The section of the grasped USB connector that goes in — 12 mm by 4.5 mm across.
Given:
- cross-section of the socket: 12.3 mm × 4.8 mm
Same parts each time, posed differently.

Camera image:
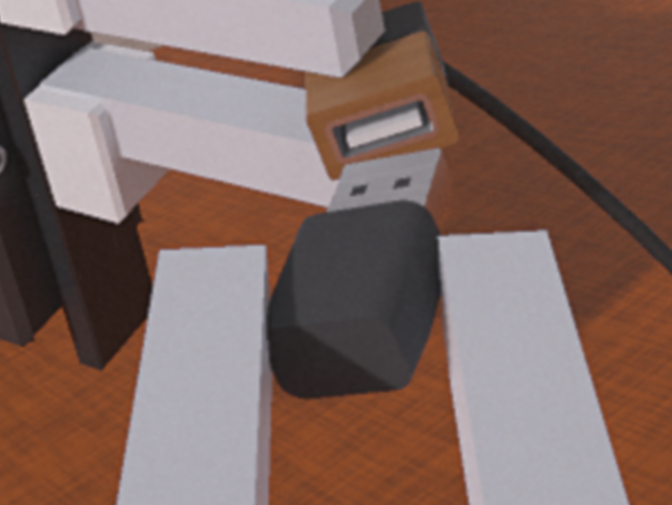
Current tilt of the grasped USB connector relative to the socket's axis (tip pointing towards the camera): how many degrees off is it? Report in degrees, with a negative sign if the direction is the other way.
5.6
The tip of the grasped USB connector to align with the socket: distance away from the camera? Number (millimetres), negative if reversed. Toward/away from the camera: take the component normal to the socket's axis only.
4.3
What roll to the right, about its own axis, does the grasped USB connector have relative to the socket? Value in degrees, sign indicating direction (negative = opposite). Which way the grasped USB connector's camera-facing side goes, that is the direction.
-2.6
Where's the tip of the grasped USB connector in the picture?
(398, 171)
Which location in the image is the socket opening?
(382, 129)
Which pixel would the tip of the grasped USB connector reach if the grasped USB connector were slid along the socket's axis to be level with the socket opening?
(389, 97)

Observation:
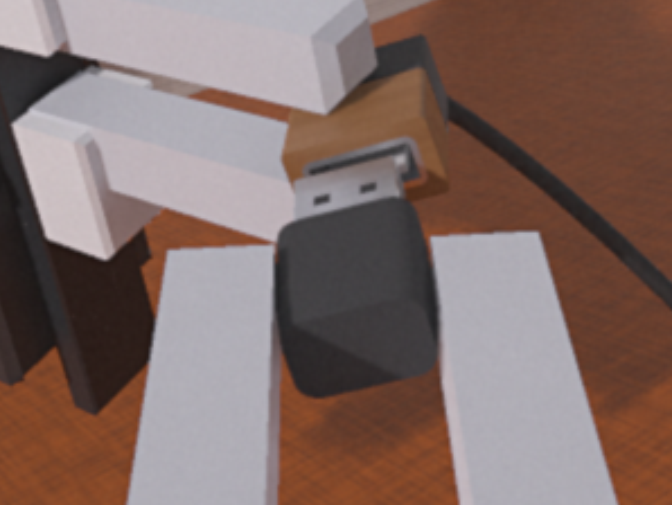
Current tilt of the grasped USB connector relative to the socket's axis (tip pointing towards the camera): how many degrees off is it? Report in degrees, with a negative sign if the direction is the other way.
1.2
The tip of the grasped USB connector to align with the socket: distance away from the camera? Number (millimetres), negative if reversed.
-0.6
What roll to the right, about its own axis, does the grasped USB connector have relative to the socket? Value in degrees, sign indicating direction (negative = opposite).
3.4
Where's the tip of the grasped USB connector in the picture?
(348, 183)
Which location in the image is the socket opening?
(364, 173)
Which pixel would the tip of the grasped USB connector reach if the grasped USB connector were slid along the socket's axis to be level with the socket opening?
(349, 176)

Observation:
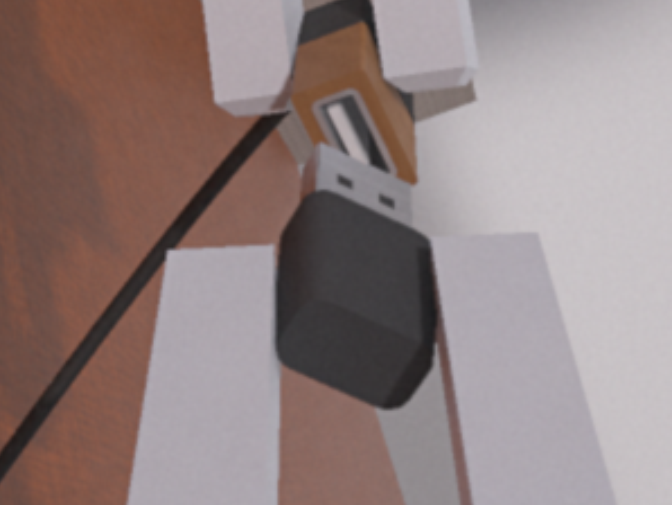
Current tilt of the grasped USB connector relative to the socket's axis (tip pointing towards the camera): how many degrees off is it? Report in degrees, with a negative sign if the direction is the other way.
2.0
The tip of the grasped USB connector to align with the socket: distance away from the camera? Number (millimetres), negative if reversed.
3.3
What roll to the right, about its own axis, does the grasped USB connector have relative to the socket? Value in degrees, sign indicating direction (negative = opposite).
-38.4
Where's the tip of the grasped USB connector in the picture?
(356, 176)
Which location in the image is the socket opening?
(354, 140)
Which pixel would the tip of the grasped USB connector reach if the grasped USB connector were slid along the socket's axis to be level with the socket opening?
(357, 116)

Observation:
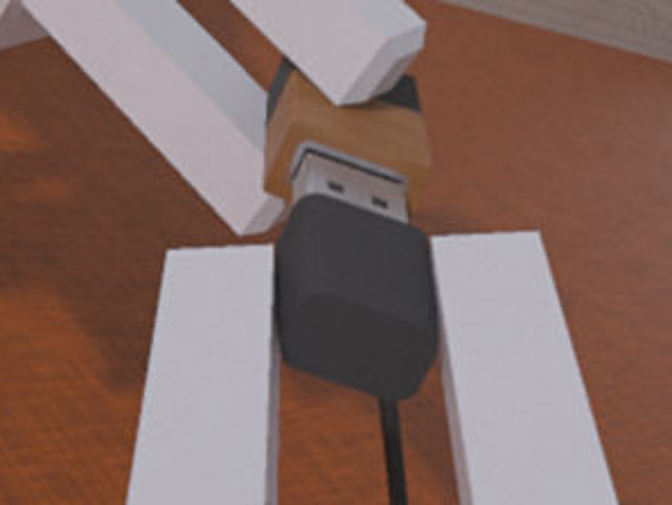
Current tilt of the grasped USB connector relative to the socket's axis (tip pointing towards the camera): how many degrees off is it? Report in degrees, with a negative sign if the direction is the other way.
0.0
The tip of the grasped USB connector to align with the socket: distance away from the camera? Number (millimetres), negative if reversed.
0.1
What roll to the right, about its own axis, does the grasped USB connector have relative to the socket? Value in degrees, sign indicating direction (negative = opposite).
0.0
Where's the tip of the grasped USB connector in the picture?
(348, 184)
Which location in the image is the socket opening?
(347, 180)
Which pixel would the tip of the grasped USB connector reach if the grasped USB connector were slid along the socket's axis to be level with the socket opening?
(347, 180)

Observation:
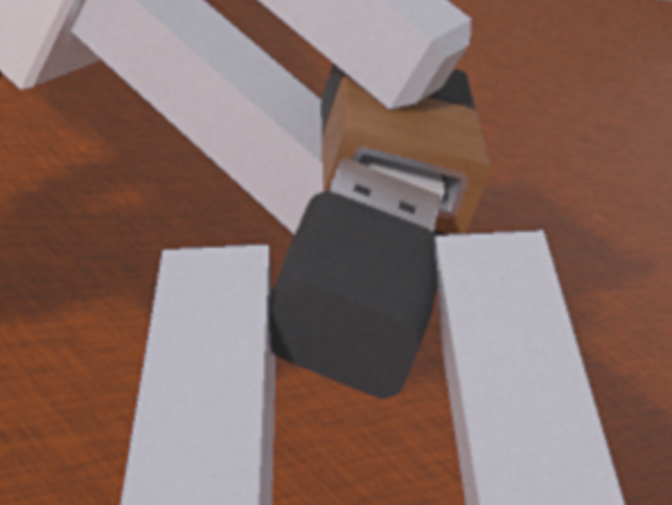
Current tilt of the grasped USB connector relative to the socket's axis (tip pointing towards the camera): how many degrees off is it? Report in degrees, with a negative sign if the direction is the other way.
-4.8
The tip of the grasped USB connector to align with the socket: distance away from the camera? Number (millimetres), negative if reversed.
0.7
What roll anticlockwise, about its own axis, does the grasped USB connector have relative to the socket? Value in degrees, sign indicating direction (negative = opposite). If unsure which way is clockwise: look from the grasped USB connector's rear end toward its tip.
-0.5
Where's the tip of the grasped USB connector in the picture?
(386, 191)
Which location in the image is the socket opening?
(406, 183)
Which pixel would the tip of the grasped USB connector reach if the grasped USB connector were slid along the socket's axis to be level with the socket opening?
(384, 180)

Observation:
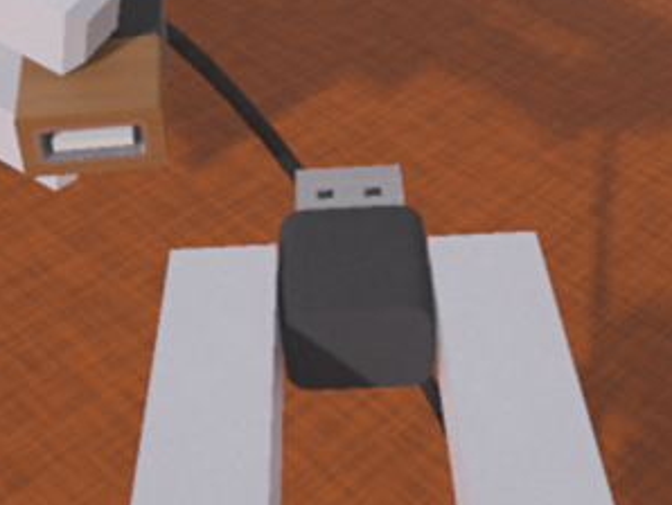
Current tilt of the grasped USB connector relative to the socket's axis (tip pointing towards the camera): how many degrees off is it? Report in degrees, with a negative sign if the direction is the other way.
-15.6
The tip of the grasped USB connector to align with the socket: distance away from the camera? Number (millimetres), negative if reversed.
1.9
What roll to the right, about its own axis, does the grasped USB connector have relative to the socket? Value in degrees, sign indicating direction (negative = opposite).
-1.0
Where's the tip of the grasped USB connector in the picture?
(348, 183)
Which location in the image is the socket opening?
(92, 143)
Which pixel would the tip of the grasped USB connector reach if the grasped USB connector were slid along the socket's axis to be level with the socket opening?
(338, 117)
